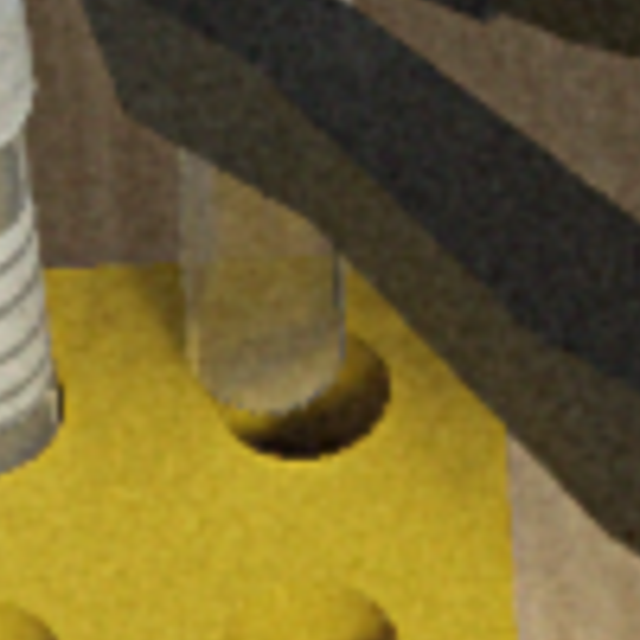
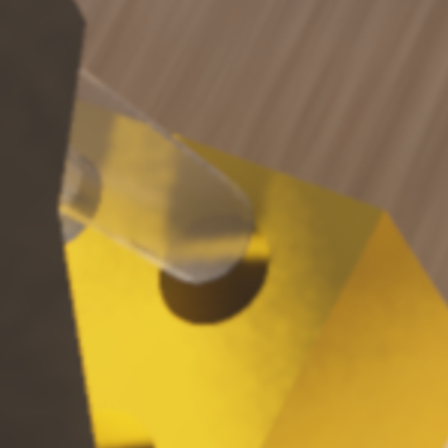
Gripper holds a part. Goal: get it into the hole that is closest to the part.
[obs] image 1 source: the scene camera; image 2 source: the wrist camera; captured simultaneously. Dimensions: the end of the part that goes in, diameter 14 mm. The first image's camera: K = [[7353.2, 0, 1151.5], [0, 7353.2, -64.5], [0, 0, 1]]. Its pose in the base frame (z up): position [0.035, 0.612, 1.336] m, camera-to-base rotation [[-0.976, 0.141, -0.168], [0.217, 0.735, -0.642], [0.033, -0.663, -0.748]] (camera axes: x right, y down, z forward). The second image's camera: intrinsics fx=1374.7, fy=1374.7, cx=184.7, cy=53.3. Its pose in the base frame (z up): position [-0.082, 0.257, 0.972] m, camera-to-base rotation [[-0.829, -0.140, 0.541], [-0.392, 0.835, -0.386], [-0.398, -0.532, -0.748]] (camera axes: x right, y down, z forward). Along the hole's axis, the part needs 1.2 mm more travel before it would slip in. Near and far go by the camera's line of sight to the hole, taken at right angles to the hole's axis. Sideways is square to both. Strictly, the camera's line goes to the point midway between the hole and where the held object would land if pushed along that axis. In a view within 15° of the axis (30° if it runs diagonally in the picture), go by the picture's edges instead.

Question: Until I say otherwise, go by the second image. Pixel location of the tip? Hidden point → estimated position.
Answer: (206, 230)
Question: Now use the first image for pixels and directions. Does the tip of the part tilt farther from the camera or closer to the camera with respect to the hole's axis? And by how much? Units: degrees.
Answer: 9° farther
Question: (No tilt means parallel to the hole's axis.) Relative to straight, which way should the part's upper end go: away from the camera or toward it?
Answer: Its upper end should go away from the camera.
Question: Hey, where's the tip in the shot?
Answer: (266, 348)
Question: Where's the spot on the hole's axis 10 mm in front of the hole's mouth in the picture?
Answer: (296, 320)
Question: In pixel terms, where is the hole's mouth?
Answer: (302, 391)
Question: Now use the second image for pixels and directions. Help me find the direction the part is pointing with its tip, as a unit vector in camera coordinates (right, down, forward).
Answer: [0.43, 0.38, 0.82]
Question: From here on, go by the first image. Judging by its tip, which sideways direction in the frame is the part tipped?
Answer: Left
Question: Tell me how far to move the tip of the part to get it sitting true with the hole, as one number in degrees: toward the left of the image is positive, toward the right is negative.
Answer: -2°
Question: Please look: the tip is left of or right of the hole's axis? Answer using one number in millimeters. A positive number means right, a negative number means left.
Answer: -3
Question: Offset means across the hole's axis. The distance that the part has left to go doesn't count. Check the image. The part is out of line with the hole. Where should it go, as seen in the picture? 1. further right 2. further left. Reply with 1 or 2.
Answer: 1
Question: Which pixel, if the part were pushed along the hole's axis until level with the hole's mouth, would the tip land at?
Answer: (267, 356)
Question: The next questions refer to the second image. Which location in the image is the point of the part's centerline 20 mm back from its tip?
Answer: (134, 182)
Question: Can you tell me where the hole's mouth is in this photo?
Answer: (213, 269)
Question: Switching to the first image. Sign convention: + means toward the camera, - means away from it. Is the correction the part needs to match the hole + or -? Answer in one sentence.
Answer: The correction is +.
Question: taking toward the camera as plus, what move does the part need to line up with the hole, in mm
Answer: +4 mm
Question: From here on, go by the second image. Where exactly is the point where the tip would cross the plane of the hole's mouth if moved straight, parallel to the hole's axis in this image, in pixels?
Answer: (209, 234)
